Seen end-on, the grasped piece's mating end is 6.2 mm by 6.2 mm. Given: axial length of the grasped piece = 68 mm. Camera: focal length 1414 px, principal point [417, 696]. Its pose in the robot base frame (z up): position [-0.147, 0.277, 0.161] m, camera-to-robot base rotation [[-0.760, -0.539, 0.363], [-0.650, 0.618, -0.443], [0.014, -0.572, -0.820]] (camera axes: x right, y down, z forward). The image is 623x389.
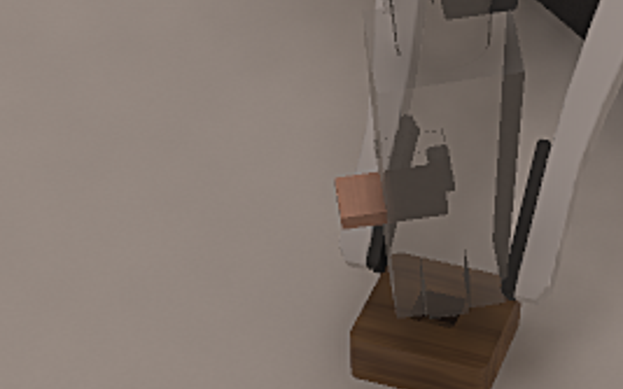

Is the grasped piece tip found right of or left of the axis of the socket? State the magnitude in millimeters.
right, 1.0 mm
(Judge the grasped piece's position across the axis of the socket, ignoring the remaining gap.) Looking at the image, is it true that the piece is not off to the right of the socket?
No
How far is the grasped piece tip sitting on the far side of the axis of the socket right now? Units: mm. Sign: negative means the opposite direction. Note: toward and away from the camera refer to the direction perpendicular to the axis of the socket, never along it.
-0.7
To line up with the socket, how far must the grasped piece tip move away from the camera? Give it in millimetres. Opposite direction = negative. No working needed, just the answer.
0.7
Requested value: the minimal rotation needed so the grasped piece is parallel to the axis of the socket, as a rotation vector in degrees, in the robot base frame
[16, 11, 0]
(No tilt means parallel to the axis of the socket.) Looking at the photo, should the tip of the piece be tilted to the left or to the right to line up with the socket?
To the left.
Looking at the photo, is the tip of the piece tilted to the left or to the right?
To the right.
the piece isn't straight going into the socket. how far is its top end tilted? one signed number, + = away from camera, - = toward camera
-19°
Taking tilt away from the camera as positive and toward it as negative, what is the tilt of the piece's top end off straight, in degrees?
-19°
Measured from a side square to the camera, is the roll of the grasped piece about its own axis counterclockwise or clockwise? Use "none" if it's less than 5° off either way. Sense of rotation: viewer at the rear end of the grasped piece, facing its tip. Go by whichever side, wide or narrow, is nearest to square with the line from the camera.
counterclockwise
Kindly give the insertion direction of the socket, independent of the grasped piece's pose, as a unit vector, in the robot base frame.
[0.00, 0.00, -1.00]
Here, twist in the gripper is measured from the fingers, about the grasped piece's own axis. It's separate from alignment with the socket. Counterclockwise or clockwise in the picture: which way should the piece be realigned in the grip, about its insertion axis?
clockwise
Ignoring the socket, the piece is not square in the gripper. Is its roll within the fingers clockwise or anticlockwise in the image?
Anticlockwise
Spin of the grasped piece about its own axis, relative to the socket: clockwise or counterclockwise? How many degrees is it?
counterclockwise, 27°
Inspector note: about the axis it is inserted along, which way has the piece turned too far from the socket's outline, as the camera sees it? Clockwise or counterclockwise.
counterclockwise
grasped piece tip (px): [445, 299]
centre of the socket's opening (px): [437, 308]
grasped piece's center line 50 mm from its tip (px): [442, 42]
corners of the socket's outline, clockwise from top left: [422, 288], [467, 299], [453, 329], [407, 318]
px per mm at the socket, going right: 7.0
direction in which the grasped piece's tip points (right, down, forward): [0.02, 0.28, 0.96]
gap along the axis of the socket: 2.3 mm
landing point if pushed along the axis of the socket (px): [444, 312]
